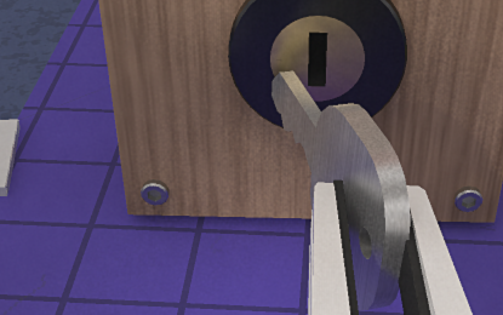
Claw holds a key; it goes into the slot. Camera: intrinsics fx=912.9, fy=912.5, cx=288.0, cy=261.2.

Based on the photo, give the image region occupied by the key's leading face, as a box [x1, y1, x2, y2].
[271, 78, 285, 95]
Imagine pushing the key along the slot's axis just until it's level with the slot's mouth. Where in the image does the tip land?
(279, 80)
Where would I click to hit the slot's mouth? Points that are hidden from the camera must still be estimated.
(317, 59)
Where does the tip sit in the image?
(278, 87)
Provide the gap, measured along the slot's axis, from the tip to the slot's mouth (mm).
2 mm
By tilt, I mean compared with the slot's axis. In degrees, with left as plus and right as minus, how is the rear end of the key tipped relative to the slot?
-20.3°
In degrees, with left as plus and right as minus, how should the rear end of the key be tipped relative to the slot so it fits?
+20.3°
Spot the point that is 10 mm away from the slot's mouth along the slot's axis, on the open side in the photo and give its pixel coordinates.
(317, 92)
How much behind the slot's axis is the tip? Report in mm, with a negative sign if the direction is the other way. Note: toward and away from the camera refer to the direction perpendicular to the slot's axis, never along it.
4
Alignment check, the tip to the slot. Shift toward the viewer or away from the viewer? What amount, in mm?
toward, 4 mm
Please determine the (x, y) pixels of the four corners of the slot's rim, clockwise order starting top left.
(308, 32), (327, 32), (325, 86), (307, 86)
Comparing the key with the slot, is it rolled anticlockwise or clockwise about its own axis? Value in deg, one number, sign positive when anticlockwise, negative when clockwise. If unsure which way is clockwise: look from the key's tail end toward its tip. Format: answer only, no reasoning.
-3.2
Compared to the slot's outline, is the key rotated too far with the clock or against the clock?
with
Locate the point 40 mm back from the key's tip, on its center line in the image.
(379, 245)
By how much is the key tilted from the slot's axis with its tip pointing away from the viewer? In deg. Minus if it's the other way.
-0.2
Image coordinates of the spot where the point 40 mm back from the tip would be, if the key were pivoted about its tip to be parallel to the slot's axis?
(267, 252)
